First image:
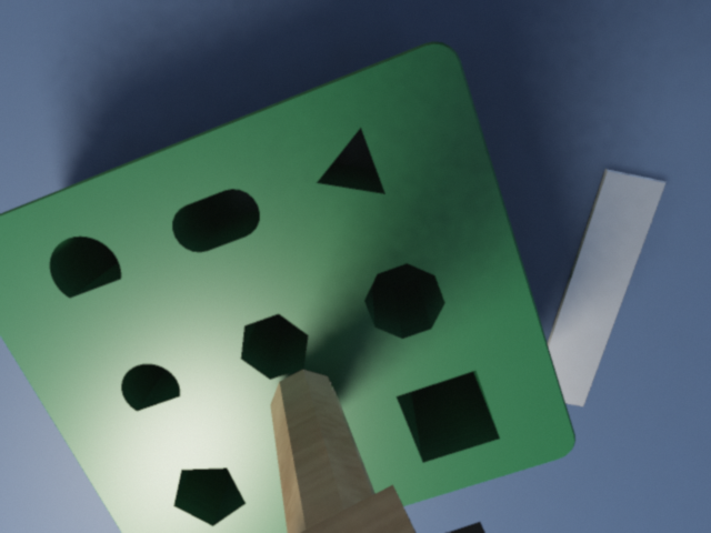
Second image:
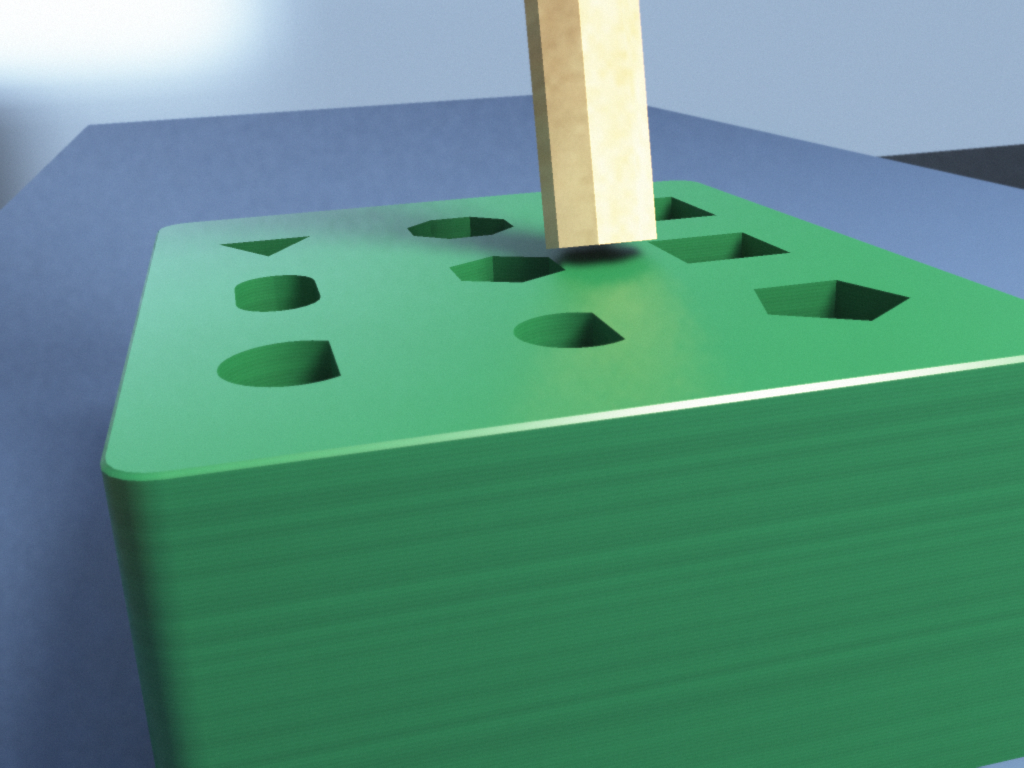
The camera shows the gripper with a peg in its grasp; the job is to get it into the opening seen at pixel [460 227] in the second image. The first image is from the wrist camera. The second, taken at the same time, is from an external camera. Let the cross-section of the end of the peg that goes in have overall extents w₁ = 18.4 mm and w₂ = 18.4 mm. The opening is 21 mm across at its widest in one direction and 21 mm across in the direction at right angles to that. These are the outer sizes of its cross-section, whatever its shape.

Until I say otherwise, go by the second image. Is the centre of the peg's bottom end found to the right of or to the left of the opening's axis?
right
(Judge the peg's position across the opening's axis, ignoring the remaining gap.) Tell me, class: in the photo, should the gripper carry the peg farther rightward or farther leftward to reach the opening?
It should carry it farther leftward.
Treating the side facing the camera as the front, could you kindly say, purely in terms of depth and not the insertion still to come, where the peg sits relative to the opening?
In front of it
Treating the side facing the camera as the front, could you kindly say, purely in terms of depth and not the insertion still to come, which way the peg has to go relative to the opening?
Toward the back
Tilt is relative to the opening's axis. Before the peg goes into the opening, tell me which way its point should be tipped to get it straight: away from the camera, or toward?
Away
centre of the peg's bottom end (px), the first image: (304, 401)
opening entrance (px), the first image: (404, 301)
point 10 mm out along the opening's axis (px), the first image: (407, 315)
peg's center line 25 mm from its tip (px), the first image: (316, 445)
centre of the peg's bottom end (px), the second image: (601, 243)
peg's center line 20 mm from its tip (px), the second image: (591, 131)
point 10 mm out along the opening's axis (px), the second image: (457, 179)
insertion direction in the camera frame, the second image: [0.04, 0.94, 0.33]
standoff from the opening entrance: 2 mm
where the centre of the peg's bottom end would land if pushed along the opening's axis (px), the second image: (601, 256)
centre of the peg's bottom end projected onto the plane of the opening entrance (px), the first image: (305, 397)
